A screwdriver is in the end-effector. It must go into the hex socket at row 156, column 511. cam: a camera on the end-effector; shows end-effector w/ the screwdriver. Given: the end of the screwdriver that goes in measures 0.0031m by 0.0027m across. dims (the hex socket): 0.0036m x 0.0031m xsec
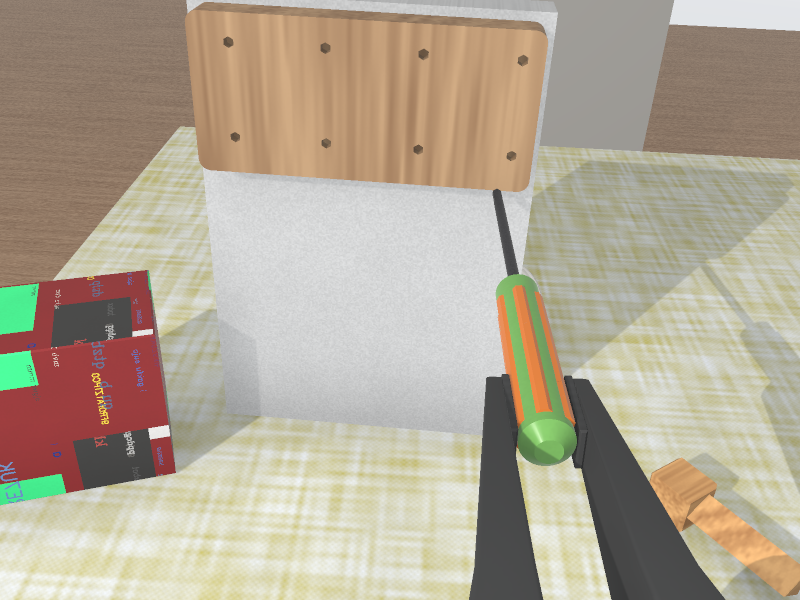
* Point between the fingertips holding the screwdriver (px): (534, 392)
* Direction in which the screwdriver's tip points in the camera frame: [0.04, -0.46, 0.89]
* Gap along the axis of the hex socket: 0.3 mm
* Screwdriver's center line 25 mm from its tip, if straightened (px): (498, 226)
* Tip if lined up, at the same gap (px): (511, 156)
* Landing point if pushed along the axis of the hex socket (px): (496, 192)
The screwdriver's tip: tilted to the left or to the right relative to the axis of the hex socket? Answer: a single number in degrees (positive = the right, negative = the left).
-3
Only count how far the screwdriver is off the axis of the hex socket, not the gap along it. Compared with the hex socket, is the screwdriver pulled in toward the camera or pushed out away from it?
Pushed out
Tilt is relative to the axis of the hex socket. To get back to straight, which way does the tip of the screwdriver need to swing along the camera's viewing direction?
Toward the camera
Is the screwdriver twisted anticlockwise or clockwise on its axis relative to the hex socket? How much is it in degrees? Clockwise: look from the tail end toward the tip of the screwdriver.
2° anticlockwise
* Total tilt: 5°
